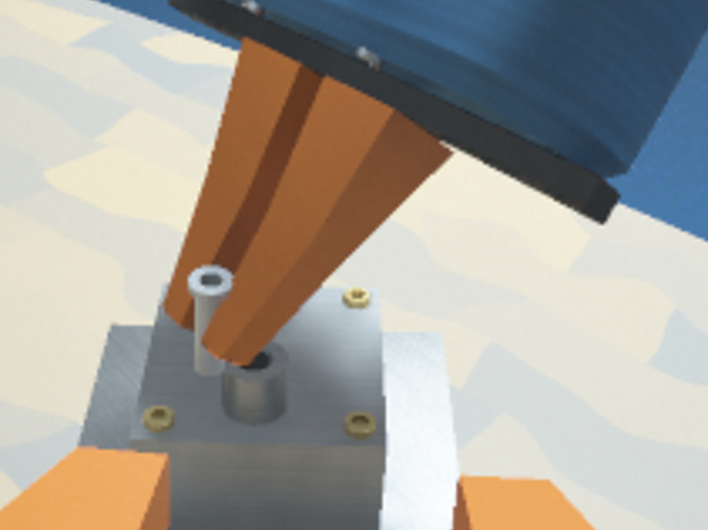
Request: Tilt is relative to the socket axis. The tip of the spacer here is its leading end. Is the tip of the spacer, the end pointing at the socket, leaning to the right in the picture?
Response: No
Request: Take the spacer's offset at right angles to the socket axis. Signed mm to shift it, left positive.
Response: -9.0 mm
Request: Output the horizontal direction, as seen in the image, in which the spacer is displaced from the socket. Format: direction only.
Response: left
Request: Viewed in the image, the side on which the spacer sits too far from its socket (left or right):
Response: Left
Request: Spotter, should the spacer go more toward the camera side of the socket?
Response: No
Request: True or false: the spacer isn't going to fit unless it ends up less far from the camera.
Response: False
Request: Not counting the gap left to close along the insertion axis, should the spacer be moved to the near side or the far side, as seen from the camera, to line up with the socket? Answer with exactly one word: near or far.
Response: far
